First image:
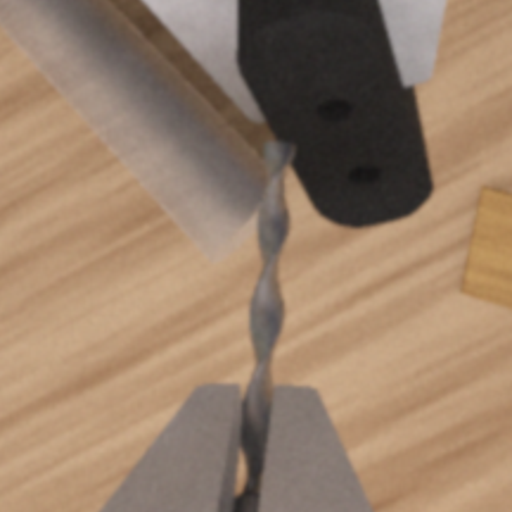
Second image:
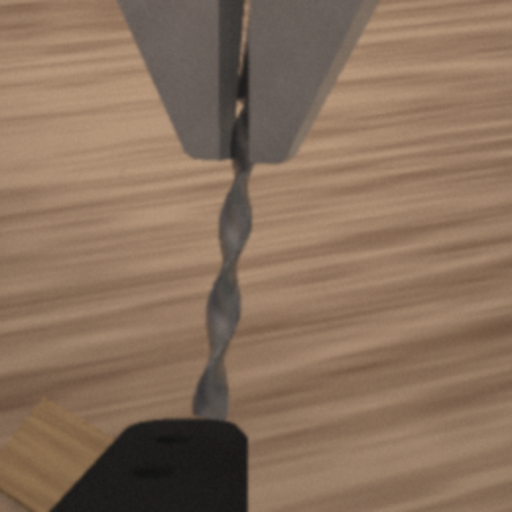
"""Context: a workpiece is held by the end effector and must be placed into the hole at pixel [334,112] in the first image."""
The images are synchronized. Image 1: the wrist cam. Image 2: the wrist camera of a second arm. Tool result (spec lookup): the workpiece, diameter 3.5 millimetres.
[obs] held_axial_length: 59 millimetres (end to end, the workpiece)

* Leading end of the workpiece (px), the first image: [279, 145]
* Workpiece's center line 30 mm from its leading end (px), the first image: [255, 464]
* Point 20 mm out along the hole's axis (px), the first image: [350, 274]
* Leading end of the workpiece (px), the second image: [208, 417]
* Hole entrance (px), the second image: [154, 471]
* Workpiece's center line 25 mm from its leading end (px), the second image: [243, 165]
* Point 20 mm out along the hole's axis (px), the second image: [157, 265]
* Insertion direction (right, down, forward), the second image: [0.01, 0.98, -0.22]
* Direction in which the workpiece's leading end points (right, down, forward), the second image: [-0.13, 0.94, -0.32]
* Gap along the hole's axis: 6 mm
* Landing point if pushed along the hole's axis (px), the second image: [208, 483]
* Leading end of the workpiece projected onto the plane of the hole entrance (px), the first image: [278, 103]
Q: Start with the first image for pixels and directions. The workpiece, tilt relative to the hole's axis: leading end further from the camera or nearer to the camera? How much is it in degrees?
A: Nearer, 8.5°
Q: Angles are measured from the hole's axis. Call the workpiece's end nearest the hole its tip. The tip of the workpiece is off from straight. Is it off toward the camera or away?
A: toward
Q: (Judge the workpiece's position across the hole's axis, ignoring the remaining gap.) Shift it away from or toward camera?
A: Away
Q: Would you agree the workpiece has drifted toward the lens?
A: Yes
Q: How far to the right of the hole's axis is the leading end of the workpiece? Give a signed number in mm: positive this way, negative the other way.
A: -7
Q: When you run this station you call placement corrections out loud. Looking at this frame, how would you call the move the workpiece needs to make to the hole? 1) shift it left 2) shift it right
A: 2
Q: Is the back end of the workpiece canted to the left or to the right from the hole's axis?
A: Left
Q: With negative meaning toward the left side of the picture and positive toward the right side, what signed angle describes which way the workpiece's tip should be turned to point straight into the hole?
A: -6.0°
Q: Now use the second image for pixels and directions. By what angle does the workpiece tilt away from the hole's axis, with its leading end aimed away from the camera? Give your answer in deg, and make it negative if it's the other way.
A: -5.7
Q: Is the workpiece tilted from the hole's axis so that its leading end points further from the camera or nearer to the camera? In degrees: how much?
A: Nearer, 5.7°
